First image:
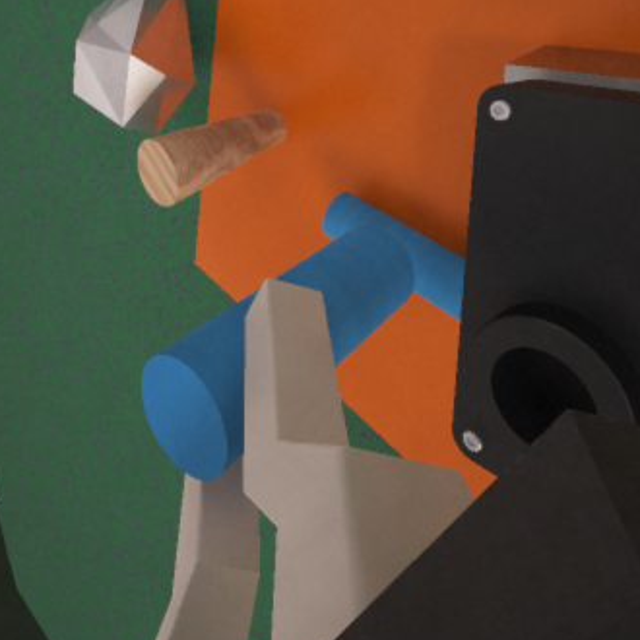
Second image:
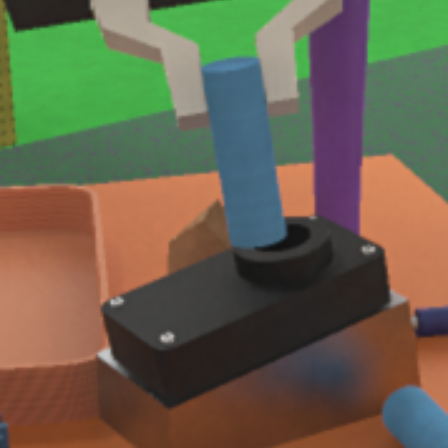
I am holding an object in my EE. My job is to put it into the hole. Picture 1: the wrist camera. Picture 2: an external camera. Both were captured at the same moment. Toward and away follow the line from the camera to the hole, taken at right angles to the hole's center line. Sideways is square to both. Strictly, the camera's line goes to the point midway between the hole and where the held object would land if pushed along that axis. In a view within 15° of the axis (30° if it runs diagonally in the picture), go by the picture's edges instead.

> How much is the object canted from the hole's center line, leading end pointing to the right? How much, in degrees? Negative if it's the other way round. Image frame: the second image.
-1
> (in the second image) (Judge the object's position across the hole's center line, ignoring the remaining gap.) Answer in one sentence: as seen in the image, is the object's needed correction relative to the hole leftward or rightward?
Its needed correction is rightward.
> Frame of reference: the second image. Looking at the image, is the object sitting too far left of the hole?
Yes
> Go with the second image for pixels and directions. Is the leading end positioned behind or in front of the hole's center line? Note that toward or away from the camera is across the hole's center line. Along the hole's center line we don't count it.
in front
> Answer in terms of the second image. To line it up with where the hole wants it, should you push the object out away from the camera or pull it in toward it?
Push out
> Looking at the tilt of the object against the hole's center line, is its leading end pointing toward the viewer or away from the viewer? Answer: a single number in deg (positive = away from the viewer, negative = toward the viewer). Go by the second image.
-8
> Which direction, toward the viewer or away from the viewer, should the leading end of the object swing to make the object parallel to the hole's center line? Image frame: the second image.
away
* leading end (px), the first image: [375, 266]
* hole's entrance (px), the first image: [541, 401]
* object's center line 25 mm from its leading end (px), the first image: [304, 321]
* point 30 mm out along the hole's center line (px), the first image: [467, 480]
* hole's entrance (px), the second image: [280, 237]
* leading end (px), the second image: [258, 237]
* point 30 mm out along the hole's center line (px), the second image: [266, 154]
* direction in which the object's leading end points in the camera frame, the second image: [0.14, 0.91, 0.38]
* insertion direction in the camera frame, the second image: [0.15, 0.85, 0.50]
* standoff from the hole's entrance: 18.3 mm
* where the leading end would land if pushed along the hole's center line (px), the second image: [267, 290]
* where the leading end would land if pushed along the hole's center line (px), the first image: [423, 243]
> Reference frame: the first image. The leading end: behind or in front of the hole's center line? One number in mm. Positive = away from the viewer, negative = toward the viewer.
+0.2
